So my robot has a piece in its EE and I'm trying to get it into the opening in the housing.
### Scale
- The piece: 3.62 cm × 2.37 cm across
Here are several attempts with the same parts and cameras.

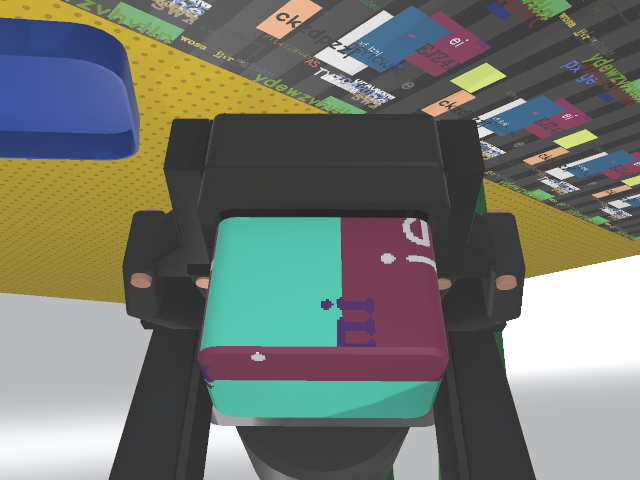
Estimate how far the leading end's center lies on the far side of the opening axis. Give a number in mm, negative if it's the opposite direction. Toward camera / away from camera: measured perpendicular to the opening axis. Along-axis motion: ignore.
0.0

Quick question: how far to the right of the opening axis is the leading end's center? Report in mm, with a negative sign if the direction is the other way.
0.0

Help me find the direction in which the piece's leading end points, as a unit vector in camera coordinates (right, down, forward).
[0.01, -0.78, 0.63]

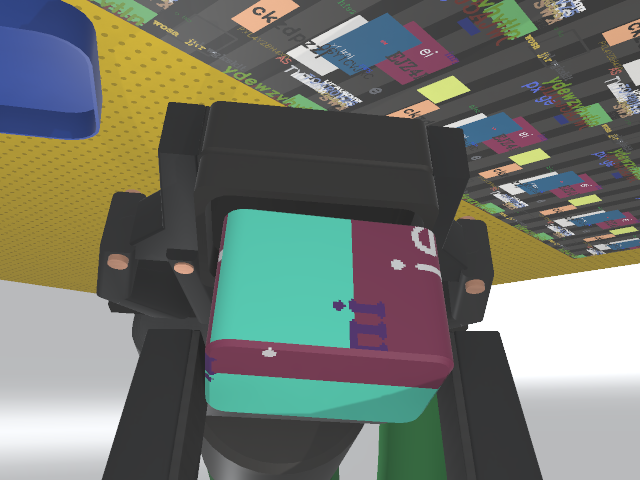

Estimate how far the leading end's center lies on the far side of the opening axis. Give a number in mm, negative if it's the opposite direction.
-1.3

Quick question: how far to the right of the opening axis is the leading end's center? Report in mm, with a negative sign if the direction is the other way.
2.4

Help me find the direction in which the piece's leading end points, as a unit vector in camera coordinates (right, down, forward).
[0.01, -0.78, 0.63]

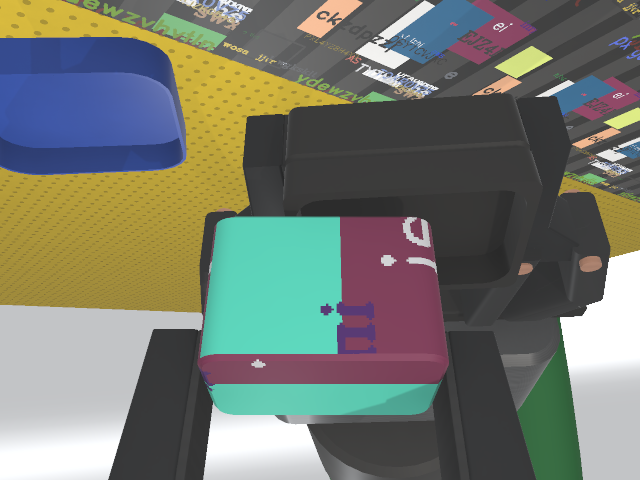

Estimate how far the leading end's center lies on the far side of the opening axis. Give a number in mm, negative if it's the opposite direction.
0.1

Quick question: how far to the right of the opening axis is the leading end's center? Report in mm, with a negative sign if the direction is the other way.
-15.4

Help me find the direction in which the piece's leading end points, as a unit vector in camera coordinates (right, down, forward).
[0.00, -0.82, 0.58]

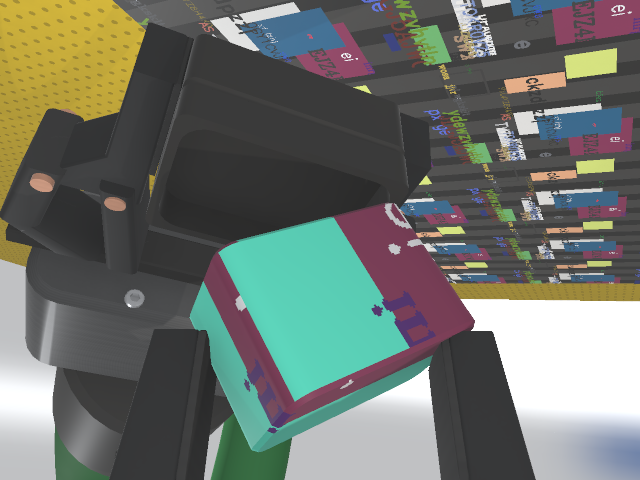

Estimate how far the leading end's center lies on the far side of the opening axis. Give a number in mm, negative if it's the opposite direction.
1.0

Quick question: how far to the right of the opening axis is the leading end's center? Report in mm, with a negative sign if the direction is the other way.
4.3

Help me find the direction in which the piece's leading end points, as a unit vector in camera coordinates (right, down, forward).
[-0.48, -0.79, 0.38]

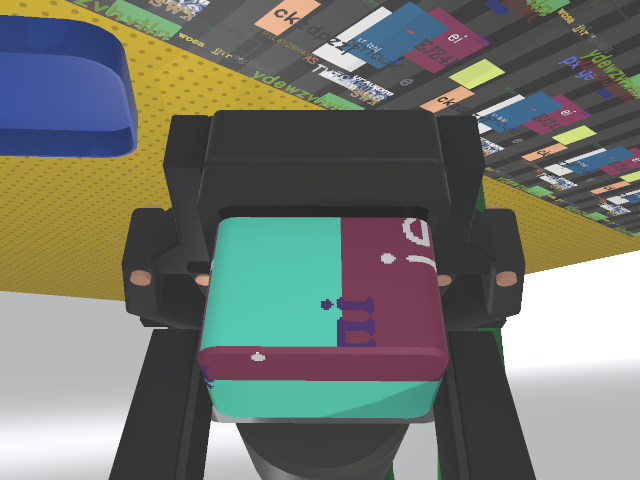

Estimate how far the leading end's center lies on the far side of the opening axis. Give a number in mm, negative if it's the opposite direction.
0.6

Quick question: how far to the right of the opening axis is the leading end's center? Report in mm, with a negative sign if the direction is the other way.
0.0

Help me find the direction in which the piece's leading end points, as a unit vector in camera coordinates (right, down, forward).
[0.01, -0.78, 0.63]

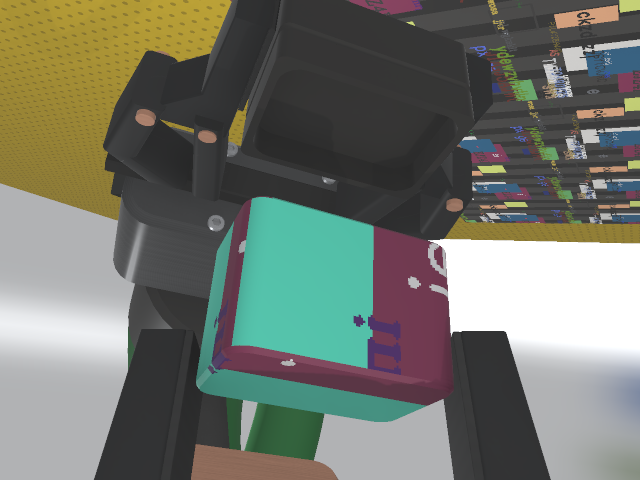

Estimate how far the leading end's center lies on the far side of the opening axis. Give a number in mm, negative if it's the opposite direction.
-3.0

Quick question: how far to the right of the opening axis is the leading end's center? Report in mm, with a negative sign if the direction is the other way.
-3.8

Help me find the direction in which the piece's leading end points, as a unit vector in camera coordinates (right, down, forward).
[0.05, -0.86, 0.51]

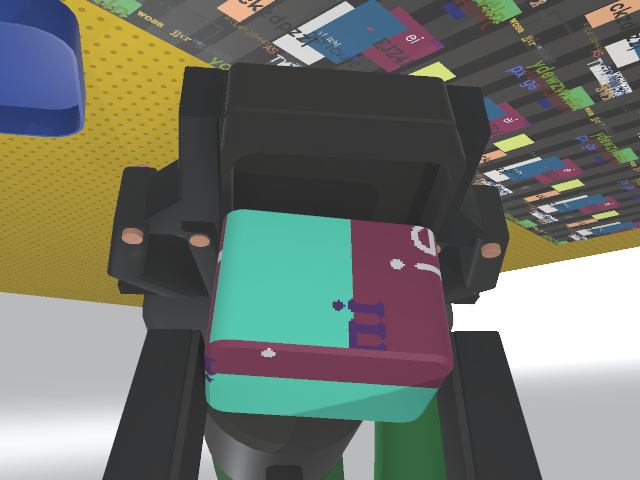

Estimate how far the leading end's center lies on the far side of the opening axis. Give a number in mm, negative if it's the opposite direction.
3.8

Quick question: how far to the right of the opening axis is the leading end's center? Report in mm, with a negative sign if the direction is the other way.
-2.9

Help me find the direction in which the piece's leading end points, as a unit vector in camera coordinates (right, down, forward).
[0.01, -0.78, 0.63]

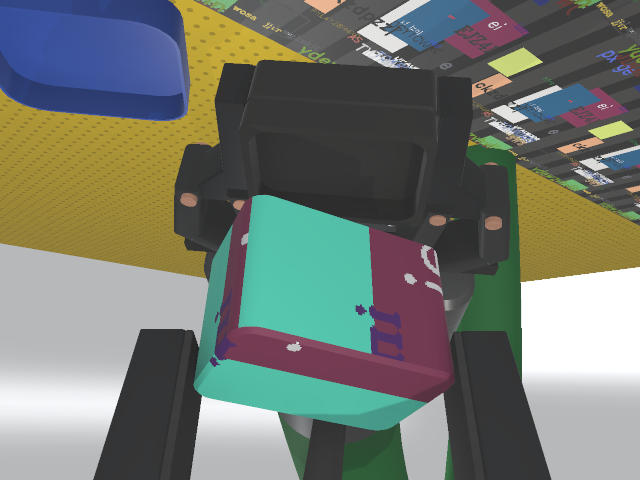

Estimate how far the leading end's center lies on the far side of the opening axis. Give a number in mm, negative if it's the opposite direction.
-11.0

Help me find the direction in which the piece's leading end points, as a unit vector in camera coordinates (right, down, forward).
[0.01, -0.78, 0.63]
